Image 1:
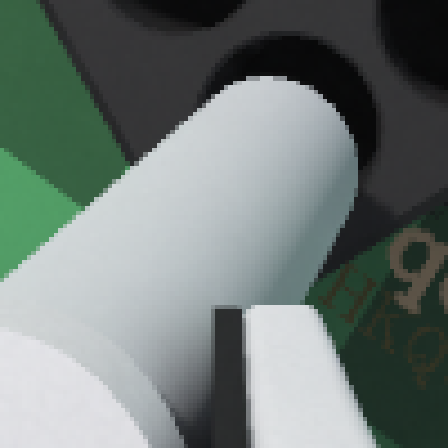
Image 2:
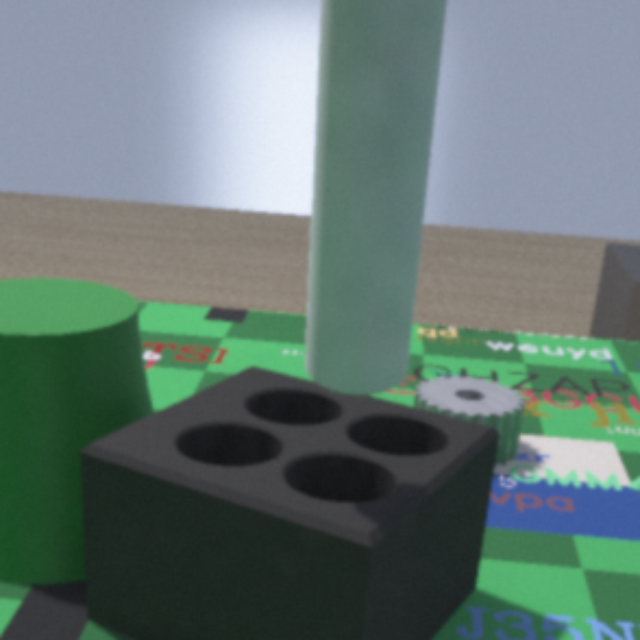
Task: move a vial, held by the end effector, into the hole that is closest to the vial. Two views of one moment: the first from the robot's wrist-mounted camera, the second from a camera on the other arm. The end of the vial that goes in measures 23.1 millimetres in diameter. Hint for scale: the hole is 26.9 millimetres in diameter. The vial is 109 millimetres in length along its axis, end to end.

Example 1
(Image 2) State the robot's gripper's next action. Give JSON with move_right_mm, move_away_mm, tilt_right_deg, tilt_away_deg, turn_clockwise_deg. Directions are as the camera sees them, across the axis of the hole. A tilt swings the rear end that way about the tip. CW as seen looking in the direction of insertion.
{"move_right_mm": -1.5, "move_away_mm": 1.9, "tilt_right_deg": 0, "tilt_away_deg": 9, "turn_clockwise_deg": 0}

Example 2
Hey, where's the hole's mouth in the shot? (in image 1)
(287, 129)

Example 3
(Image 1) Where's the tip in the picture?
(272, 164)

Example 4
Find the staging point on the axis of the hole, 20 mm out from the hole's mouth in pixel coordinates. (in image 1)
(275, 140)

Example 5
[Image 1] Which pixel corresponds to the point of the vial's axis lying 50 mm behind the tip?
(183, 277)

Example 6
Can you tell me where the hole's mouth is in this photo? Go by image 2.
(340, 475)

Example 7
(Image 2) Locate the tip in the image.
(355, 372)

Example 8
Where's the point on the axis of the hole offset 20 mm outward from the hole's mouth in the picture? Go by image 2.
(347, 397)

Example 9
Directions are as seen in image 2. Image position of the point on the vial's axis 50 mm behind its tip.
(372, 148)

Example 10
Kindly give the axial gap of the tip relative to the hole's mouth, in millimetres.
27.0 mm

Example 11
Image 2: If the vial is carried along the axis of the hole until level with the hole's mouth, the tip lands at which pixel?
(347, 479)

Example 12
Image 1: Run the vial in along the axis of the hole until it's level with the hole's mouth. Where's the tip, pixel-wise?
(289, 146)

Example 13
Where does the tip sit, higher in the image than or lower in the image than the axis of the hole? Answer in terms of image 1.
Lower

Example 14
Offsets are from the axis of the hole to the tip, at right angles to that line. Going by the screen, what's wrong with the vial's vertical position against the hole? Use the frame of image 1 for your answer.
It's low
